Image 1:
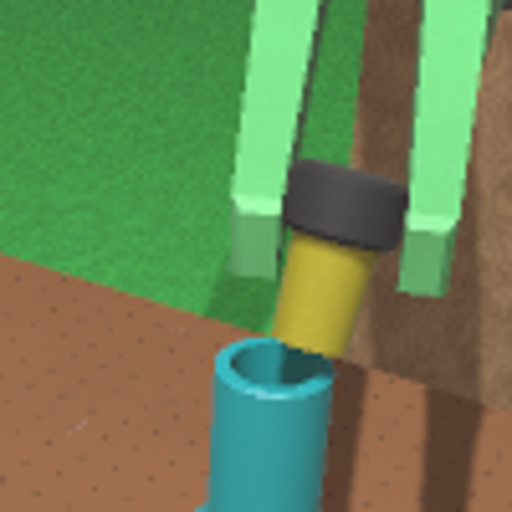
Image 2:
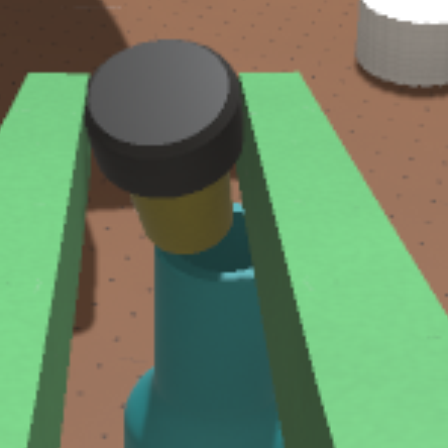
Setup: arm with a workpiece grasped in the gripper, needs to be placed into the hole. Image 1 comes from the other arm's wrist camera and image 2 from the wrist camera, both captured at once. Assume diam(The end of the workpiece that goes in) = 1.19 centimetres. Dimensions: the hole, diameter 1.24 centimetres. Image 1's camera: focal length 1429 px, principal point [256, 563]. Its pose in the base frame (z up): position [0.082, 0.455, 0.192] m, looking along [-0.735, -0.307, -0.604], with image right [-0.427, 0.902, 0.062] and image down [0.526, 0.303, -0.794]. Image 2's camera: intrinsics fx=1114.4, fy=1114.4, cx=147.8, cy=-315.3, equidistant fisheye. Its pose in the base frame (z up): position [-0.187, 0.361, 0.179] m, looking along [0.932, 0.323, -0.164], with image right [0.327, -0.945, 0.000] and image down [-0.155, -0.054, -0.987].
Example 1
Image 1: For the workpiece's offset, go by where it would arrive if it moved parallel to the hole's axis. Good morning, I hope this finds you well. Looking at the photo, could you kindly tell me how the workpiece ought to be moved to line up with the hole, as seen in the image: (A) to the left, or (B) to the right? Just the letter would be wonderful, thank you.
A

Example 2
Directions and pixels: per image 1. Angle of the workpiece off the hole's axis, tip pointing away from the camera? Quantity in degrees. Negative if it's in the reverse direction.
-18

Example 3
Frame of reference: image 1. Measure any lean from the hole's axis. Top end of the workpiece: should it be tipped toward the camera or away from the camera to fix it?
toward

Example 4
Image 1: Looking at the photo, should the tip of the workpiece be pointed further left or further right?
It should be pointed further right.

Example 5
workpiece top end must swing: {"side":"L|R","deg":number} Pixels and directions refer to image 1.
{"side":"L","deg":10}

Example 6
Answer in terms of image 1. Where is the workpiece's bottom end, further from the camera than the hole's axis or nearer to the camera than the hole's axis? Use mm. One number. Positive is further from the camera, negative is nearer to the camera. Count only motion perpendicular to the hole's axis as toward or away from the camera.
0
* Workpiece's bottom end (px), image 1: [309, 344]
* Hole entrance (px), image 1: [274, 364]
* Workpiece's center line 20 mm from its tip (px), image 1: [347, 200]
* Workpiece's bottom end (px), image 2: [187, 216]
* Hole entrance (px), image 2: [225, 240]
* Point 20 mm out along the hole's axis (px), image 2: [230, 102]
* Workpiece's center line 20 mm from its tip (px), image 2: [163, 113]
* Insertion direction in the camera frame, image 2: [0.00, 0.99, 0.16]
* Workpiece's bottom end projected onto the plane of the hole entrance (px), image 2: [187, 241]
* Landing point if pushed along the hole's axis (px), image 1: [306, 368]

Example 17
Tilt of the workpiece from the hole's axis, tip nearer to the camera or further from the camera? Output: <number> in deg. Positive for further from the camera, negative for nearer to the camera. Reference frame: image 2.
19

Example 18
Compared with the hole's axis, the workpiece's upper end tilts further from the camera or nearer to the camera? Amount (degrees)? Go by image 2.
Nearer, 19 degrees
